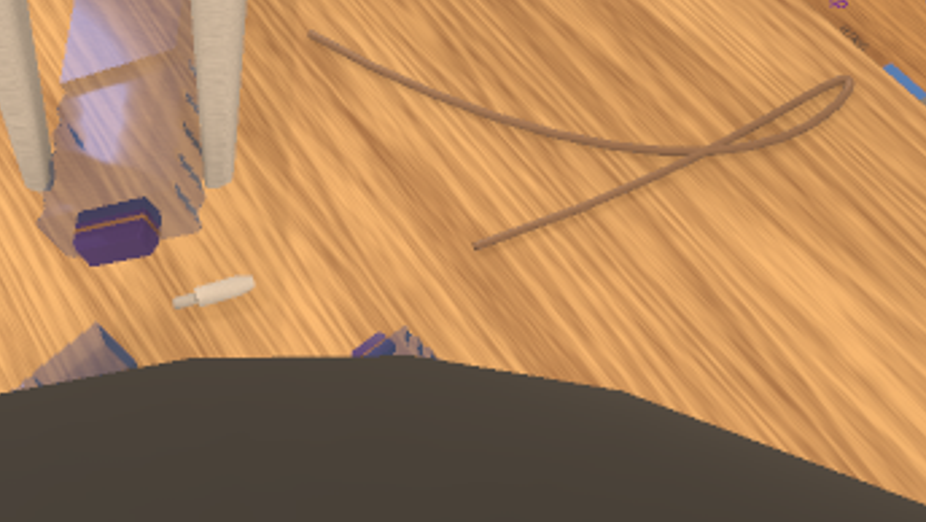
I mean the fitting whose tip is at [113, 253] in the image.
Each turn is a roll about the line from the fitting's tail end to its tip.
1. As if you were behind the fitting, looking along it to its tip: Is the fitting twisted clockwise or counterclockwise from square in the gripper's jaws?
Clockwise

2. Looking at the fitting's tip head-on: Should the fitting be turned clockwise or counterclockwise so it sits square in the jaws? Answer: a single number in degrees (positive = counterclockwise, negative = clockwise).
-19

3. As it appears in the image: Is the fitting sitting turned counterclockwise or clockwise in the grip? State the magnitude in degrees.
Counterclockwise, 19 degrees
